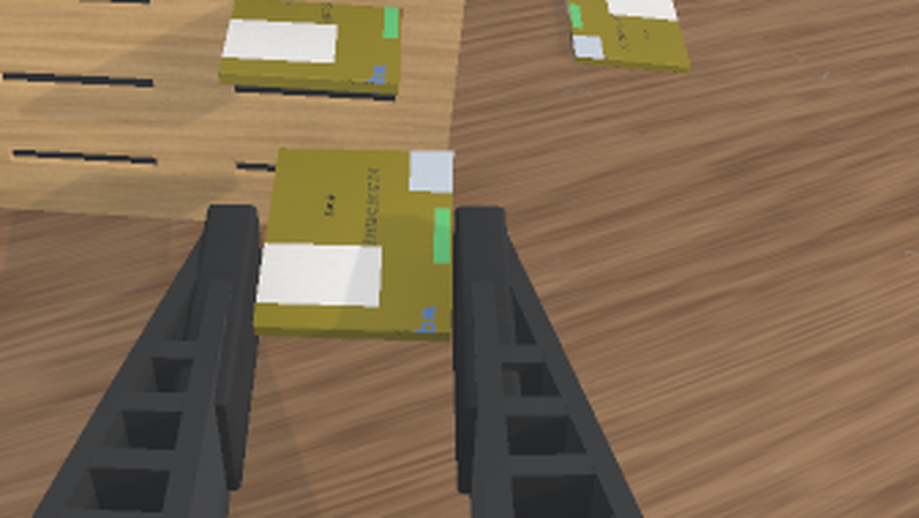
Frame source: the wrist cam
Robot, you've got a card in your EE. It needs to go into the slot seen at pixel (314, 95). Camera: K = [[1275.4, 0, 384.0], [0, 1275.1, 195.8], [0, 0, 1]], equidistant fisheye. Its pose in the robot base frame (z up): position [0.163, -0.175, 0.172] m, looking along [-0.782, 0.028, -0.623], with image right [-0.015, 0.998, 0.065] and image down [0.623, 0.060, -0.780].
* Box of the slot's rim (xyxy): [233, 83, 395, 107]
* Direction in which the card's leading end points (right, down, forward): [0.04, -0.70, 0.71]
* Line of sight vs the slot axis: 34°
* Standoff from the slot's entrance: 18.5 mm
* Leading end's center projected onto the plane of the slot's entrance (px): [369, 80]
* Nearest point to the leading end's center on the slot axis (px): [306, 169]

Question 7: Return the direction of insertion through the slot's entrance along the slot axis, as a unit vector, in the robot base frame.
[-1.00, 0.00, 0.00]

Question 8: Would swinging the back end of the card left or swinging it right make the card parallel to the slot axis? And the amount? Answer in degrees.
1° right

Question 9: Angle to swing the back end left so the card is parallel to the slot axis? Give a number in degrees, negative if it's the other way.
-1

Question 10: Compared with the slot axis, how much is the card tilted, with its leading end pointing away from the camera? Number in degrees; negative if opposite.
-6

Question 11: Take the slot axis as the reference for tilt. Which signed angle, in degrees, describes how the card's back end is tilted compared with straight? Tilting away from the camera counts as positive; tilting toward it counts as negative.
+6°

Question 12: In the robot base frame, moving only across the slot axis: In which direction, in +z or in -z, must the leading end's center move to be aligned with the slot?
-z

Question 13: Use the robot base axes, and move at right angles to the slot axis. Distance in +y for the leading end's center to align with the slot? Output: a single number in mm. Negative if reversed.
-8.2

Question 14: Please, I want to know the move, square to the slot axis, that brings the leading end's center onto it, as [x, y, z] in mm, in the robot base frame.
[0.0, -8.2, -3.3]

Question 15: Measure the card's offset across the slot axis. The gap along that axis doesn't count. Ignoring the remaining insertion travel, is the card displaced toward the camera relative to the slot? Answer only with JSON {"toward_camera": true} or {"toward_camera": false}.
{"toward_camera": true}

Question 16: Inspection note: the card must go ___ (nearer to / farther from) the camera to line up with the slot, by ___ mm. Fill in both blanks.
Farther from, 3.4 mm

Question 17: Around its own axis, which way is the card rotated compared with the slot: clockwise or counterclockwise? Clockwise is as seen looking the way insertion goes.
Counterclockwise
